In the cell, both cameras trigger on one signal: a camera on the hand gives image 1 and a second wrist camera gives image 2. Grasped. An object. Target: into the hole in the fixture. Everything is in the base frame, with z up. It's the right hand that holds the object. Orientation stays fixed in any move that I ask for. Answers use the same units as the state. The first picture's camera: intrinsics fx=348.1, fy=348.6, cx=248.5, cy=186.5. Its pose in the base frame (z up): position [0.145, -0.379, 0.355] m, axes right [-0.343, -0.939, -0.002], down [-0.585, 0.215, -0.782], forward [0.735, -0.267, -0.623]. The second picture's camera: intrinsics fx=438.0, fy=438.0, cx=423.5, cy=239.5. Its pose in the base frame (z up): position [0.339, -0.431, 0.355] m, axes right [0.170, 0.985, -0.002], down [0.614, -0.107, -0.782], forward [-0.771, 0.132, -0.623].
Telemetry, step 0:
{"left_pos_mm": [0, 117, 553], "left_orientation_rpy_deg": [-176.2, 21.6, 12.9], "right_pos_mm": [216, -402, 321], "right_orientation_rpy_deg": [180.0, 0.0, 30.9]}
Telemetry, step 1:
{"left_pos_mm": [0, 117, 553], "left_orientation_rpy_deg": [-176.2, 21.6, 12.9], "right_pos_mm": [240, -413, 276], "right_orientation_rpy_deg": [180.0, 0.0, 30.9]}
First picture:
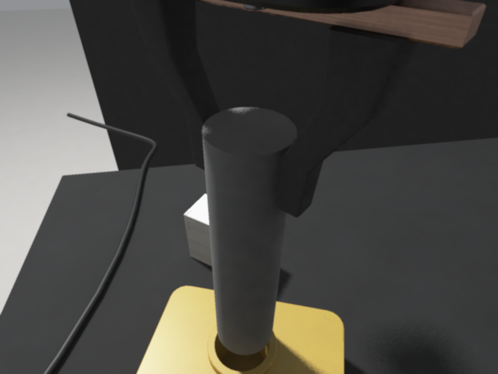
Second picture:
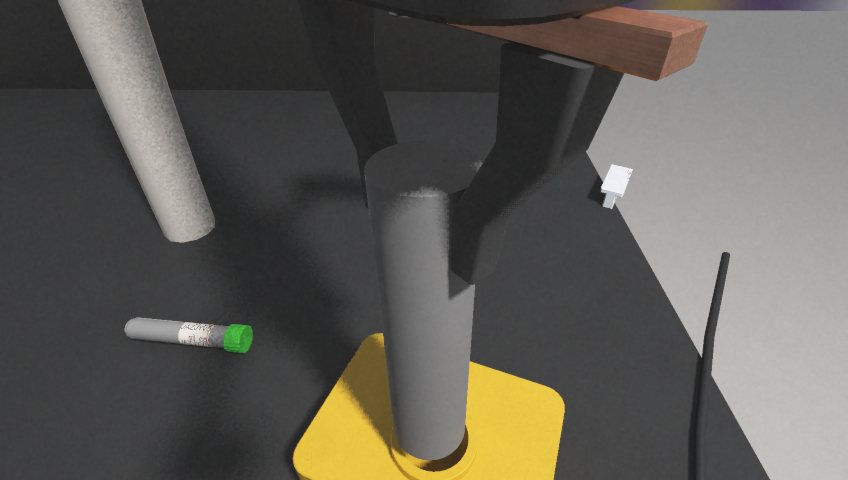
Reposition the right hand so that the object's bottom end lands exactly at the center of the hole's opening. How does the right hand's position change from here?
[-1, 2, -13]
